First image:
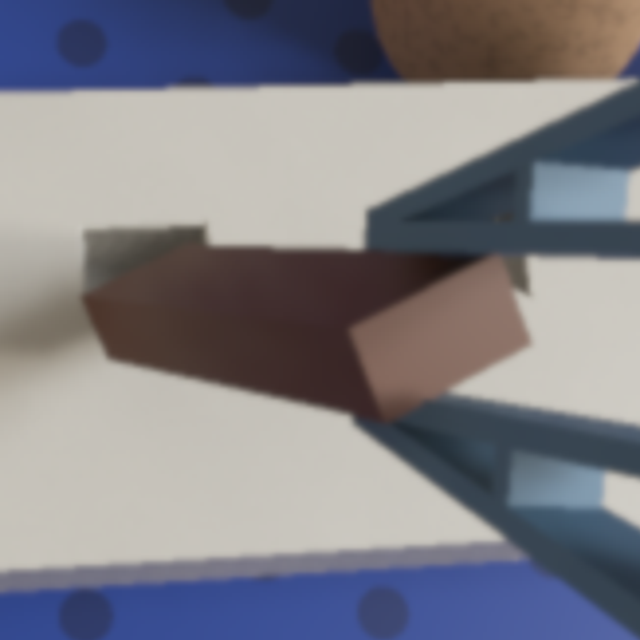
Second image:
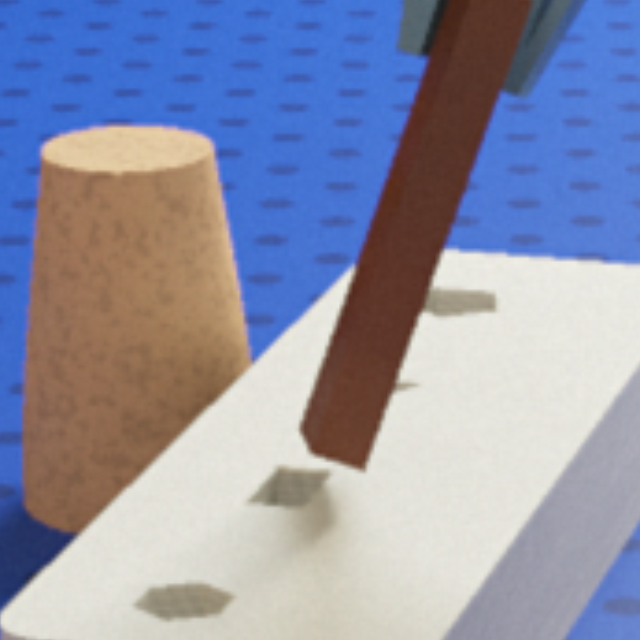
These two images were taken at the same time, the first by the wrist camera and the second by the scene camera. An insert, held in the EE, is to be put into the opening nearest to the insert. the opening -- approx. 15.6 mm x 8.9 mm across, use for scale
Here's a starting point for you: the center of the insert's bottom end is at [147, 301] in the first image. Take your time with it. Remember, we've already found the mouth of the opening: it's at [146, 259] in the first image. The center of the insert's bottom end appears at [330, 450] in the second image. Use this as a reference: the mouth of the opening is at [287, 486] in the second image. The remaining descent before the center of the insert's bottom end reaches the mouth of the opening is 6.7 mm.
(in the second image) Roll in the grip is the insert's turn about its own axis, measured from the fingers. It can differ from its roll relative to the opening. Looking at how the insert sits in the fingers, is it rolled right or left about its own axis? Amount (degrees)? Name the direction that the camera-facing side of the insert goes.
Right, 28°
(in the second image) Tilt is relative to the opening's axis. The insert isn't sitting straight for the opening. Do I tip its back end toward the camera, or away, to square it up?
Toward
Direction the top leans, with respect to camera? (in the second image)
Away from the camera.
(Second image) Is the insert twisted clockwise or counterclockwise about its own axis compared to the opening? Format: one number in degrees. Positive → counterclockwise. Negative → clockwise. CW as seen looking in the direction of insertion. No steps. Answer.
24
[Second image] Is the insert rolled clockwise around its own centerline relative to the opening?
No
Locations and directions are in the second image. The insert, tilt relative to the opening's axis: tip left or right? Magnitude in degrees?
Left, 21°
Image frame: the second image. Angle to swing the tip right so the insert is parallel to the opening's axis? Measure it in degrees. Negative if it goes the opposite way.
21
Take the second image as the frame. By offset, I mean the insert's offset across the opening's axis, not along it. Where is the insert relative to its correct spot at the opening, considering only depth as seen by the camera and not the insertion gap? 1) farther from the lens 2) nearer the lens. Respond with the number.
2
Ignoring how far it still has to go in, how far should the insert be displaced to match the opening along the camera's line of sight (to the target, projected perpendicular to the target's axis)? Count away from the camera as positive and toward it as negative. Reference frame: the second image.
+3.2 mm
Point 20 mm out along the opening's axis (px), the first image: [163, 210]
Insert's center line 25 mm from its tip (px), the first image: [226, 311]
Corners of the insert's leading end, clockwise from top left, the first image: [79, 295], [188, 243], [214, 307], [107, 360]
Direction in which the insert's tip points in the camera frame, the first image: [-0.36, -0.08, 0.93]
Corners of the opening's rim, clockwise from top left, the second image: [275, 466], [331, 471], [299, 507], [242, 501]
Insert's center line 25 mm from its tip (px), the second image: [386, 292]
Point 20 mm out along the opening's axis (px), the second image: [283, 358]
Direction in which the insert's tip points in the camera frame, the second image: [-0.35, 0.91, 0.24]
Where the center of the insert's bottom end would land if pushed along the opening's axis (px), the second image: [332, 492]
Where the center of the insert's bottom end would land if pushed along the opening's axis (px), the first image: [142, 315]
